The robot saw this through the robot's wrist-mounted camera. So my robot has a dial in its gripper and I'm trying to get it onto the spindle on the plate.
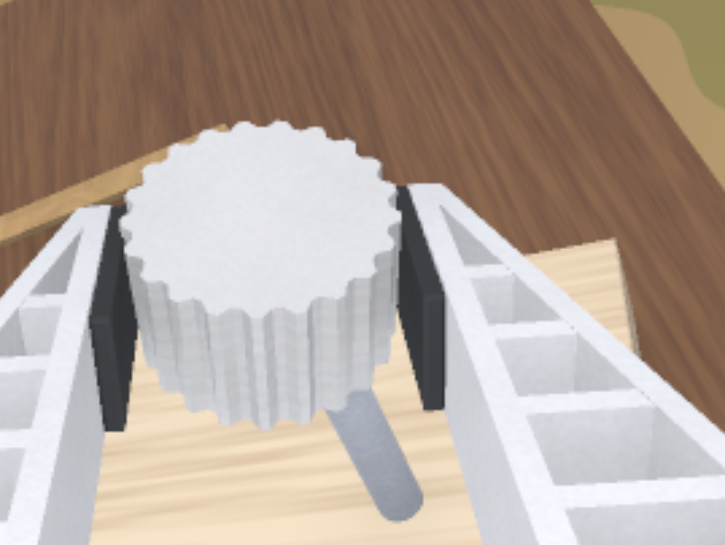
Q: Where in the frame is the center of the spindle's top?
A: (343,390)
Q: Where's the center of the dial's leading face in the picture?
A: (267,325)
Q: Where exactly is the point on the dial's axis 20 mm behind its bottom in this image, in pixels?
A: (260,216)
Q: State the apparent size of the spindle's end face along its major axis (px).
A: 52 px
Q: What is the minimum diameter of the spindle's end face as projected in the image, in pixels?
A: 39 px
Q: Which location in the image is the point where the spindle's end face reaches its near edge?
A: (353,408)
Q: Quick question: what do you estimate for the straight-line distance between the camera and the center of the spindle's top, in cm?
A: 18.0 cm
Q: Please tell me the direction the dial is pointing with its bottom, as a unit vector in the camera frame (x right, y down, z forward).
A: [0.06, 0.68, 0.73]
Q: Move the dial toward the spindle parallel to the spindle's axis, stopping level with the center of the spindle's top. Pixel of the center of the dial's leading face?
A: (320,422)
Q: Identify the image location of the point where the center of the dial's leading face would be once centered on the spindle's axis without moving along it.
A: (293,292)
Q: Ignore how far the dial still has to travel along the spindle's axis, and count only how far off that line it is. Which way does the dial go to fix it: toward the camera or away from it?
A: Away from the camera, 3.3 mm.
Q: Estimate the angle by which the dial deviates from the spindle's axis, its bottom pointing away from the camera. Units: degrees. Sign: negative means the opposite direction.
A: 8
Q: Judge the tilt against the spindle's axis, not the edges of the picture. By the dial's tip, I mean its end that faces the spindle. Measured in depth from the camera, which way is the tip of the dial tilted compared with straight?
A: Away from the camera
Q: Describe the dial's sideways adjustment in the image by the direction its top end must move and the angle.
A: Left, 16°
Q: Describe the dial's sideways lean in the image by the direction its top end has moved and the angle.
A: Right, 16°
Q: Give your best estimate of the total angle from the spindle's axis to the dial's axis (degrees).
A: 18°
